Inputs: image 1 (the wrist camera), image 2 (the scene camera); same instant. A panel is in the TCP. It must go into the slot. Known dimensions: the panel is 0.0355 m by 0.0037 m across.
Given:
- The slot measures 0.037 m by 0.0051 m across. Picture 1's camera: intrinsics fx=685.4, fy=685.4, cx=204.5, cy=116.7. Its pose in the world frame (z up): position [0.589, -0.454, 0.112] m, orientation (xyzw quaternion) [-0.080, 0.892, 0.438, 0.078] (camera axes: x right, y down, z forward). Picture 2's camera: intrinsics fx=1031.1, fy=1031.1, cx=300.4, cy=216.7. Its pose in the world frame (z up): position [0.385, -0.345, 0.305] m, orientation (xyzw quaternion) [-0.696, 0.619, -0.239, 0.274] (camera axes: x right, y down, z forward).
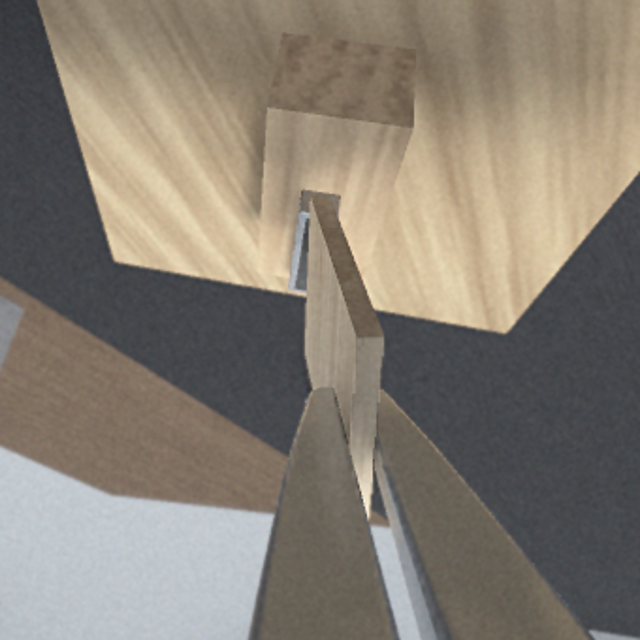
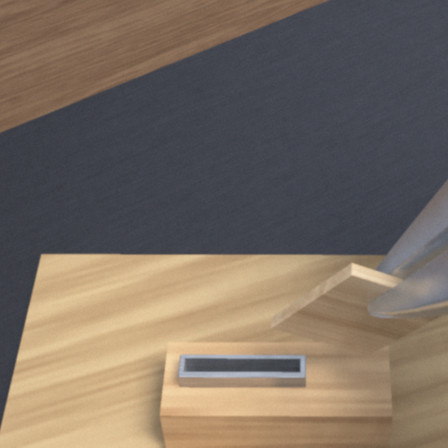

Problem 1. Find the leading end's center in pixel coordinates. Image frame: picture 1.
(316, 276)
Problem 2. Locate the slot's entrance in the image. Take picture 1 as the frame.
(310, 258)
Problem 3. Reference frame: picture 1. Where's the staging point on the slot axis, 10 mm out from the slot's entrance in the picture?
(305, 296)
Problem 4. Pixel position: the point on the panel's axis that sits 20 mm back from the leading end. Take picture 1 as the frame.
(334, 340)
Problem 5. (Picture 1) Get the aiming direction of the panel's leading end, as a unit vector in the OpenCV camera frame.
[0.00, -0.33, 0.94]
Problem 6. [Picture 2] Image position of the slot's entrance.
(242, 365)
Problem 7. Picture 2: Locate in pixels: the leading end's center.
(321, 336)
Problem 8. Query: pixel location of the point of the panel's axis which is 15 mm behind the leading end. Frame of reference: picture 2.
(348, 320)
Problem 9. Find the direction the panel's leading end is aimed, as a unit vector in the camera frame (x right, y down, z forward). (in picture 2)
[-0.53, 0.41, 0.74]
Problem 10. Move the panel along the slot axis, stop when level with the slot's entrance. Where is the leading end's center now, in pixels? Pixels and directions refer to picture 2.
(320, 368)
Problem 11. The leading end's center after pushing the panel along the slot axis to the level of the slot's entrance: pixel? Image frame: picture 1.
(325, 205)
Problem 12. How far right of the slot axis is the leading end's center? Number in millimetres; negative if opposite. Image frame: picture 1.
+2
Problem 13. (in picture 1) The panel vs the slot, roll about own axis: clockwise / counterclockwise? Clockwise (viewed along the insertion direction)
Counterclockwise
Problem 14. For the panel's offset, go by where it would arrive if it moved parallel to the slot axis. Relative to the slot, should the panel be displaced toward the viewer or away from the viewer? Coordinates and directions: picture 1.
Away from the viewer
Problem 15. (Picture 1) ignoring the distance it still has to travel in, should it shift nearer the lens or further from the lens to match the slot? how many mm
further from the lens, 25 mm
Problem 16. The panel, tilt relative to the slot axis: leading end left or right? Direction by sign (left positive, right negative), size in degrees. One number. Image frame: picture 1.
+12
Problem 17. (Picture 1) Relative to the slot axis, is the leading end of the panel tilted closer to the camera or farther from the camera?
Farther
